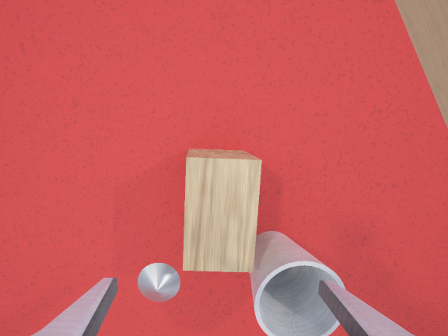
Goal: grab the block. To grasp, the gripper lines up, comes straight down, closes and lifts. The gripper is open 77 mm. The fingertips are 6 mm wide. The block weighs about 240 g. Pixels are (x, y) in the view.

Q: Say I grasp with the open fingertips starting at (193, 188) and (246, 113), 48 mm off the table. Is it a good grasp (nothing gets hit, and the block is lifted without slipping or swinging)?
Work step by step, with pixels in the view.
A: Way in: a finger hits the block at (195, 199).
Answer: No.
